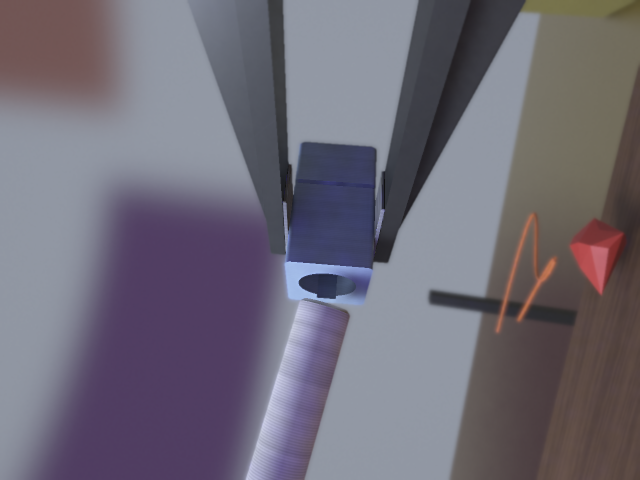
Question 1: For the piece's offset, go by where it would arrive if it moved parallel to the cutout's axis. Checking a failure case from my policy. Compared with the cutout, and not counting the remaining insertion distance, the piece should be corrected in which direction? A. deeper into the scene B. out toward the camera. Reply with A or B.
A
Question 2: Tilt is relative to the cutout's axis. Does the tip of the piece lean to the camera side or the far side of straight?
It leans to the camera side, by 14.9°.
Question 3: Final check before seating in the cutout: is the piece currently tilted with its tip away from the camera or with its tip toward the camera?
It is tilted with its tip 14.9° toward the camera.
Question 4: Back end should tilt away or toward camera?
toward
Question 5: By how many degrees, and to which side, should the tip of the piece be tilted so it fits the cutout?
11.7° to the left
